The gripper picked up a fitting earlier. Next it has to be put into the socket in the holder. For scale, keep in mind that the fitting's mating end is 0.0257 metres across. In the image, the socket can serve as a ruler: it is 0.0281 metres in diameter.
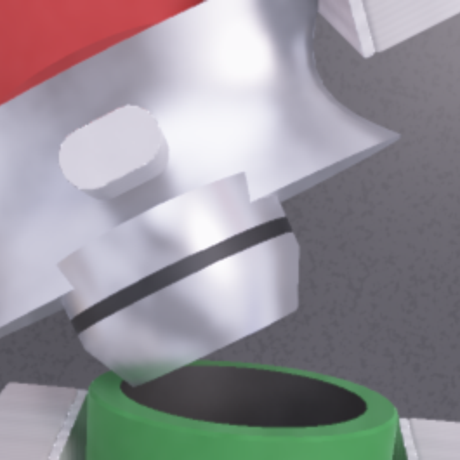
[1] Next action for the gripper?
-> Swing the fitting's back end 30° to the right and 8° nearer to the camera, pivoting on its tip. Shift the fitting 4 mm to the right and 2 mm further from the camera. Then push it straight in.
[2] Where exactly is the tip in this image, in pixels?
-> [214, 347]
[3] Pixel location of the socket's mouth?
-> [243, 392]
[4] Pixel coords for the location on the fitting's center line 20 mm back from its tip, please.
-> [134, 176]
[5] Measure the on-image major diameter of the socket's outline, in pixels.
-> 248
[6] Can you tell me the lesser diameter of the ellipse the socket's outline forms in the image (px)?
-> 58
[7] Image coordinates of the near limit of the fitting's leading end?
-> [206, 355]
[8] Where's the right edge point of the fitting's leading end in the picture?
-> [296, 308]
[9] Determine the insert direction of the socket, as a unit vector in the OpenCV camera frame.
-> [-0.08, 0.95, 0.32]
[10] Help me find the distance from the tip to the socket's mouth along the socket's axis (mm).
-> 5
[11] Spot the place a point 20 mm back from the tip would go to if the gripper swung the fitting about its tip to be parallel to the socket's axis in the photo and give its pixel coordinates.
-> [229, 155]
